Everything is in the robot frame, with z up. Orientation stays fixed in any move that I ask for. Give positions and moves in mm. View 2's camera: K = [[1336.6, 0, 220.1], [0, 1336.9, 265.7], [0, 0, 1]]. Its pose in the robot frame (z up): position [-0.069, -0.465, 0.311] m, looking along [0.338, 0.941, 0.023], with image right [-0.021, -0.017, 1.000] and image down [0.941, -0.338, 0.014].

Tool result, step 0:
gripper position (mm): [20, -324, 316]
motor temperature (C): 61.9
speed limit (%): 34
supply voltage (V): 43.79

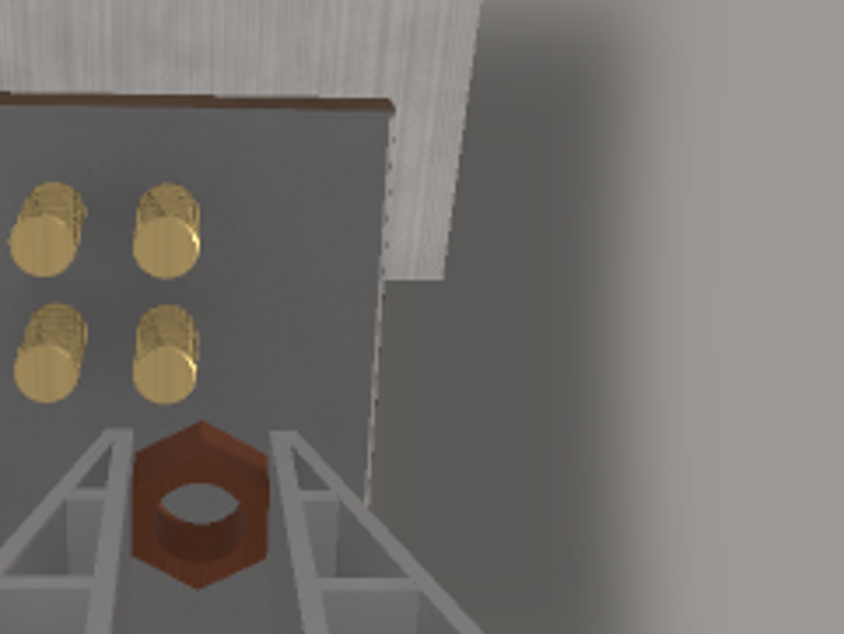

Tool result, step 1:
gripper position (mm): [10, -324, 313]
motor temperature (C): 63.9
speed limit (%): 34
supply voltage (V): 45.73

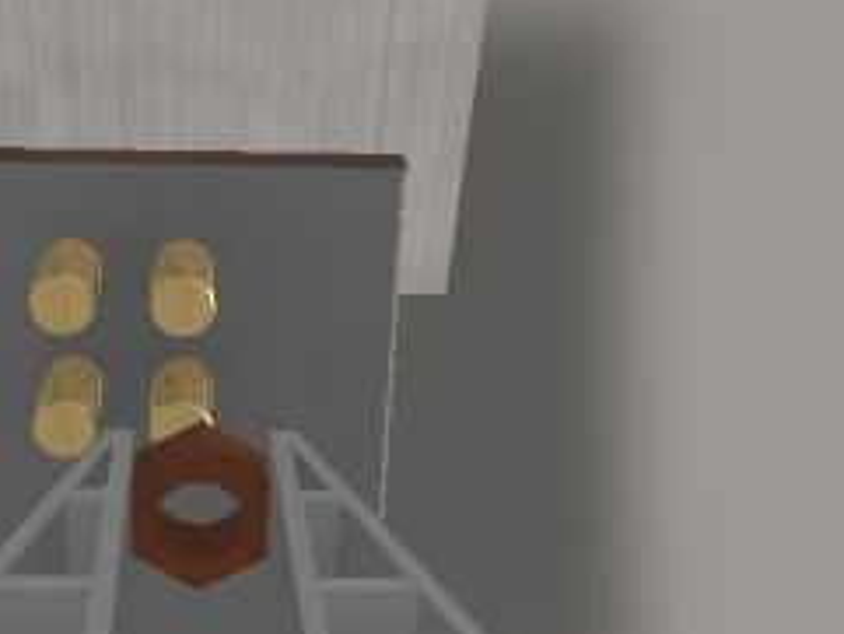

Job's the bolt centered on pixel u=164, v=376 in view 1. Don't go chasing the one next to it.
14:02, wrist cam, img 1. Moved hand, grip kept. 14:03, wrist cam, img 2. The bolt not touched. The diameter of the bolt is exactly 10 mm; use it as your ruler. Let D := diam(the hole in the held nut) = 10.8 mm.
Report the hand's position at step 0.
[20, -324, 316]
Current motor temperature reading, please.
63.9 C
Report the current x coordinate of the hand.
10 mm
